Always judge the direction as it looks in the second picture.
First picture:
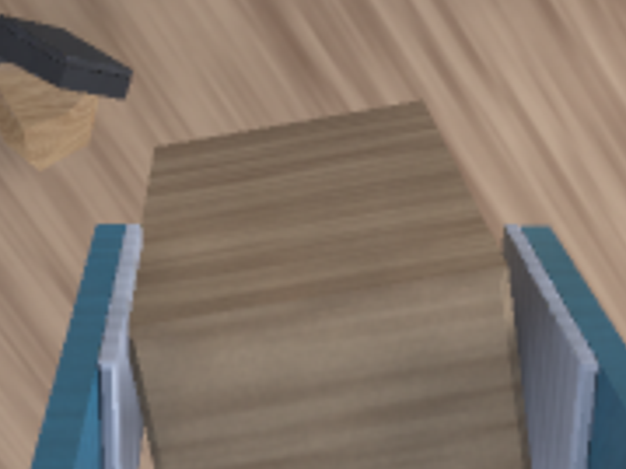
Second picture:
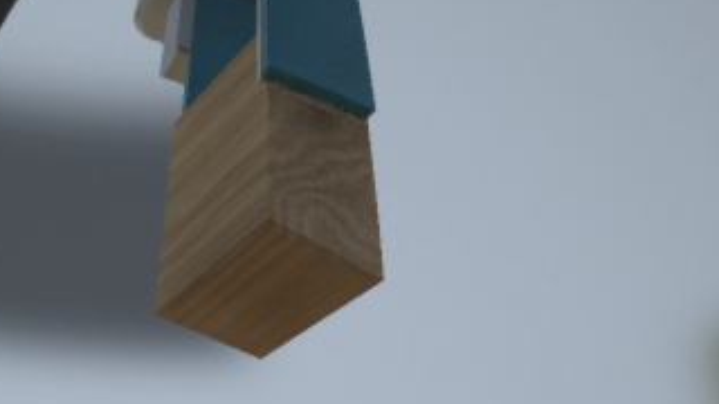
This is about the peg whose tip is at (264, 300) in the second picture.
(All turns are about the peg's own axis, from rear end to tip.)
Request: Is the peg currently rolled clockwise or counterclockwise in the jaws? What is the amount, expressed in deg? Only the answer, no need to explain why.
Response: Clockwise, 10°

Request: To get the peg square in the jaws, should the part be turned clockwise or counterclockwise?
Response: Counterclockwise
